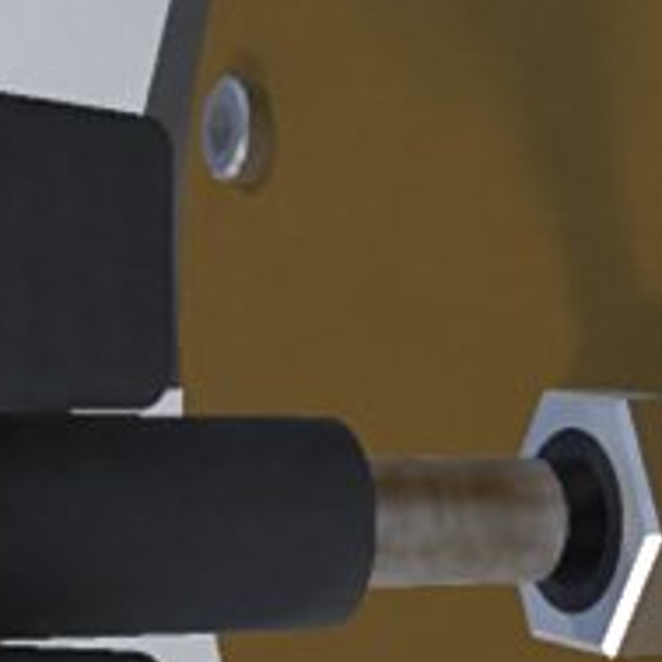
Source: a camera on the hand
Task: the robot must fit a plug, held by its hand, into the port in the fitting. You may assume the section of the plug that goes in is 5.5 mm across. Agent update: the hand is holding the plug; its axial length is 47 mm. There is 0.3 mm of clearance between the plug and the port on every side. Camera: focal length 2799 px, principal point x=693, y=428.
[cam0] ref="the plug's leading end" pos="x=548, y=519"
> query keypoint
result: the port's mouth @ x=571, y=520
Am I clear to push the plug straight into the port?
Yes. It's lined up and straight, so slide it straight in.
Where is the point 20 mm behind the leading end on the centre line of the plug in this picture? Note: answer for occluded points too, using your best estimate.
x=125, y=525
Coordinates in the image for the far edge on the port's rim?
x=535, y=521
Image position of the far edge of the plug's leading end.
x=525, y=519
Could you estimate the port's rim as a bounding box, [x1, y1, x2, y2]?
[535, 453, 608, 588]
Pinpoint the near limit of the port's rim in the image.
x=608, y=520
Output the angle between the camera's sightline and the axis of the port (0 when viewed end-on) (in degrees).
57°
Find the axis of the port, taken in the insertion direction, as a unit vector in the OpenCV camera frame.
[0.82, 0.01, 0.58]
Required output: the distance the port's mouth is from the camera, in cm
12.5 cm
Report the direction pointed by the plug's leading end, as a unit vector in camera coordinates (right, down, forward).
[0.82, 0.01, 0.58]
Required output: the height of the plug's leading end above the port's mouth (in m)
0.001 m
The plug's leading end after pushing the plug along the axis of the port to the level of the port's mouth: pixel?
x=572, y=519
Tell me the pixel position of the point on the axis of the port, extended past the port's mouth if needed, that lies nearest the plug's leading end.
x=546, y=521
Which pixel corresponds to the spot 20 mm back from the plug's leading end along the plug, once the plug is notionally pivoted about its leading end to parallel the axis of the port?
x=125, y=523
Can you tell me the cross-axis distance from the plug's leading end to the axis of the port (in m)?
0.000 m
